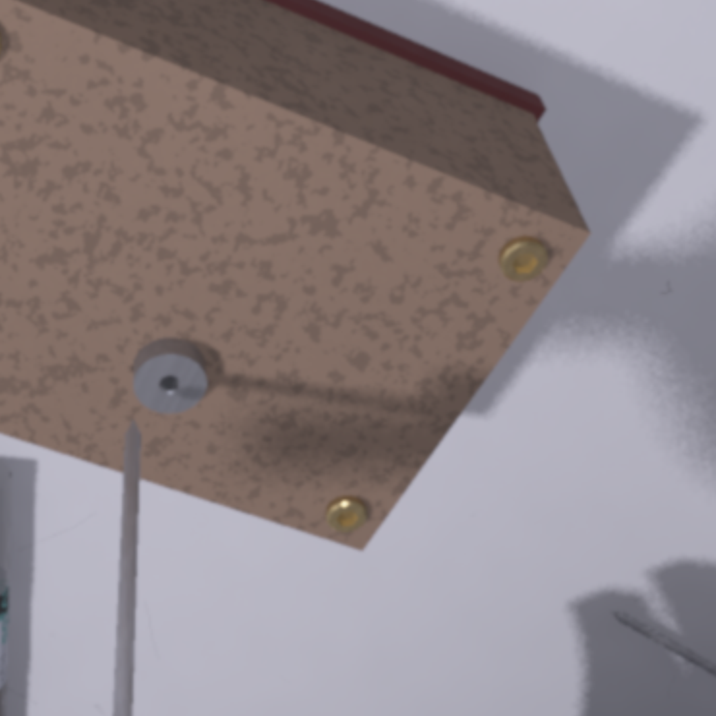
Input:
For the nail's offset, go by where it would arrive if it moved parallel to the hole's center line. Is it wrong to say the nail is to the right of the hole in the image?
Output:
Yes
